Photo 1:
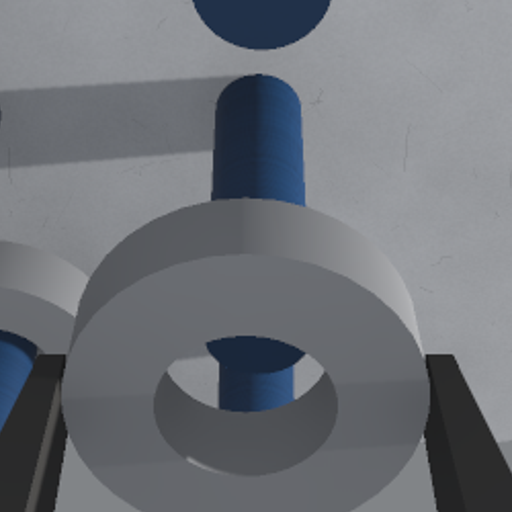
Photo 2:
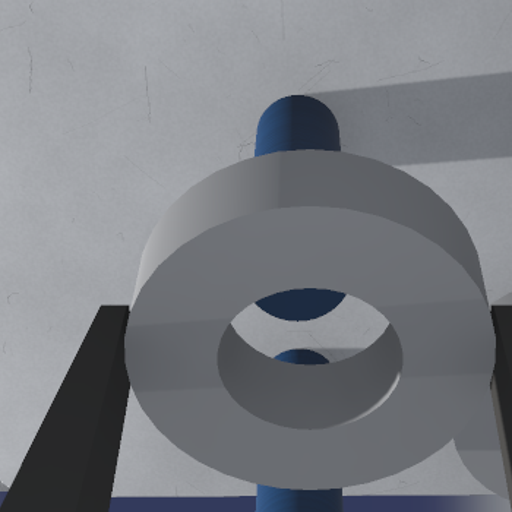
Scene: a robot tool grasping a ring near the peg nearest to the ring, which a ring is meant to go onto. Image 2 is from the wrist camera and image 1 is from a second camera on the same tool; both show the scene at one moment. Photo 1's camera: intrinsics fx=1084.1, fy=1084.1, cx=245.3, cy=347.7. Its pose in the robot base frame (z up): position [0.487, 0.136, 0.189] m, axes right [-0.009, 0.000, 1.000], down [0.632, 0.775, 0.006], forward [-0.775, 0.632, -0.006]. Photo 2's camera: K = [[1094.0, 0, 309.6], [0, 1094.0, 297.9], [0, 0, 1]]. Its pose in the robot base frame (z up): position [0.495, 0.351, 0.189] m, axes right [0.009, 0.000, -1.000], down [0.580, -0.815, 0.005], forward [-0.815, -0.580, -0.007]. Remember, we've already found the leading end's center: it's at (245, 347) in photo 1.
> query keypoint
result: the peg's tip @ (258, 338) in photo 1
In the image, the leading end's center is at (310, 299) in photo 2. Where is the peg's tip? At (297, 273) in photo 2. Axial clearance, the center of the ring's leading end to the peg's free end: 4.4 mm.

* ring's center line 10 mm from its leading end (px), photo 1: (245, 385)
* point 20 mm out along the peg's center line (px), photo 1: (258, 430)
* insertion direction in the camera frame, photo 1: [0.01, -0.72, 0.69]
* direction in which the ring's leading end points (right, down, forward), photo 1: [0.00, -0.61, 0.80]
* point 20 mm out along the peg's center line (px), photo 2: (297, 335)
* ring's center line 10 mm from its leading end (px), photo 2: (310, 338)
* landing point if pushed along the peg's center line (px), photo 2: (309, 286)
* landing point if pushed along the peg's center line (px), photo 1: (245, 327)
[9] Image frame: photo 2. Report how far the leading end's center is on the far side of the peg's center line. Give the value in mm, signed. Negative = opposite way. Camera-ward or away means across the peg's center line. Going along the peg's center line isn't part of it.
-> 2
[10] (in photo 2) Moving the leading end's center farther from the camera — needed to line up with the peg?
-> no
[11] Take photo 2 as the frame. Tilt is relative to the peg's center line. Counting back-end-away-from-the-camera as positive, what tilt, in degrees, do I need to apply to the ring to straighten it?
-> -9 degrees
